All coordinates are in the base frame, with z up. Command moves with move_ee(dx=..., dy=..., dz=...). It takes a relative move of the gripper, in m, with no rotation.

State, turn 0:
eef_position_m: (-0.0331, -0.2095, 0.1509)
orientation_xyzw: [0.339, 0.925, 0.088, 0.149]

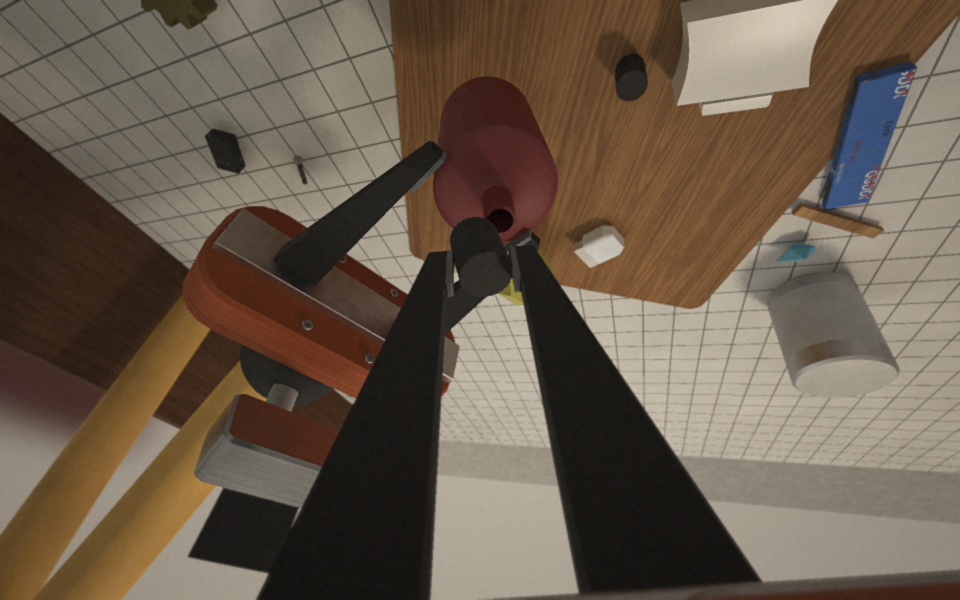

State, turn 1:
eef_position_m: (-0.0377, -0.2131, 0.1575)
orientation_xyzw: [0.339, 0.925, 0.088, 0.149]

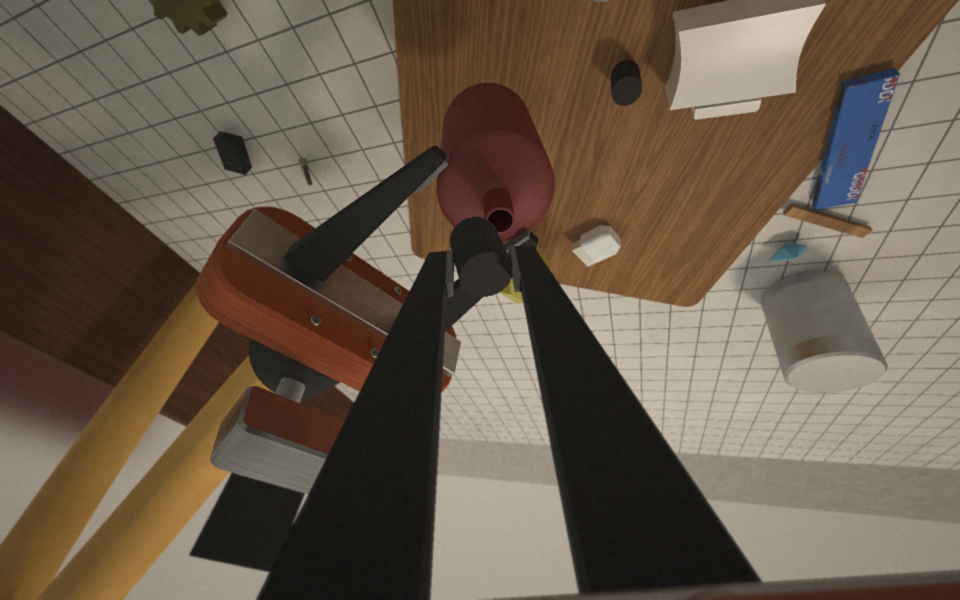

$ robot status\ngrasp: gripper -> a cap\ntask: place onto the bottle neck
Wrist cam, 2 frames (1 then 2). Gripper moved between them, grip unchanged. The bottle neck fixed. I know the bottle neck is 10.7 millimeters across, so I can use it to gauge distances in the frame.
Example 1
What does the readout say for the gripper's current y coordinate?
-0.2131 m
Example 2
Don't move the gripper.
move_ee(dx=0.0000, dy=0.0000, dz=0.0000)
